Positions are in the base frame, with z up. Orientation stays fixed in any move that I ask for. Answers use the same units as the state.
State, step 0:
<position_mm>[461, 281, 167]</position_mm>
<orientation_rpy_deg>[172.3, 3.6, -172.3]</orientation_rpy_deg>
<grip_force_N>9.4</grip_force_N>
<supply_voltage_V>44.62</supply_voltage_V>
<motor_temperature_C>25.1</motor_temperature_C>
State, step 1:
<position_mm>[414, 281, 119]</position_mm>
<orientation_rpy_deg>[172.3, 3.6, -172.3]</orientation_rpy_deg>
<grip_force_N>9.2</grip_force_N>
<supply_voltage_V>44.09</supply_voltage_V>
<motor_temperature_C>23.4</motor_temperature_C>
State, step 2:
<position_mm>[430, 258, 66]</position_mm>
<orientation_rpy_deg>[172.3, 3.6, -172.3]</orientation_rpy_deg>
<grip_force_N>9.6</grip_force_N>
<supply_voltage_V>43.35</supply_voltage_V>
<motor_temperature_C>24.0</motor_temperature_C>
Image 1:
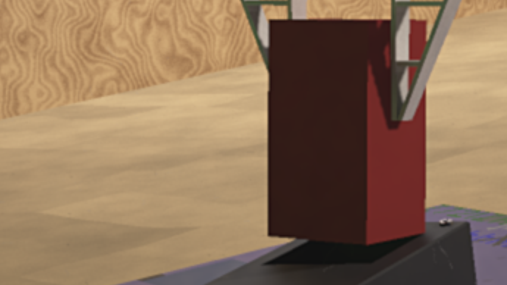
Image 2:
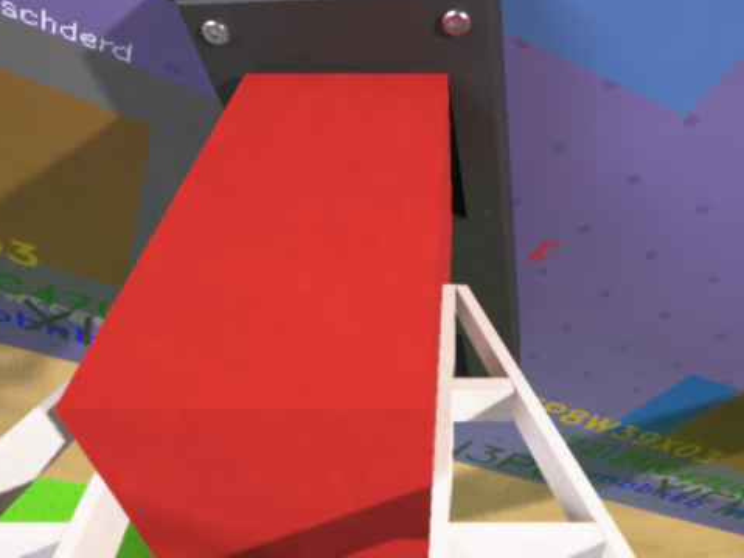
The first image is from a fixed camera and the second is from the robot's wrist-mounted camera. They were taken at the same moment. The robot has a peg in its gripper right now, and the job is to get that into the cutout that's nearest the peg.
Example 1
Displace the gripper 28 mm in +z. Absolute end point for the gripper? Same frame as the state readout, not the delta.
[430, 258, 94]
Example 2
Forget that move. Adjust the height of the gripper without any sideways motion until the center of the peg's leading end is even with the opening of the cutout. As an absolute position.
[430, 258, 62]
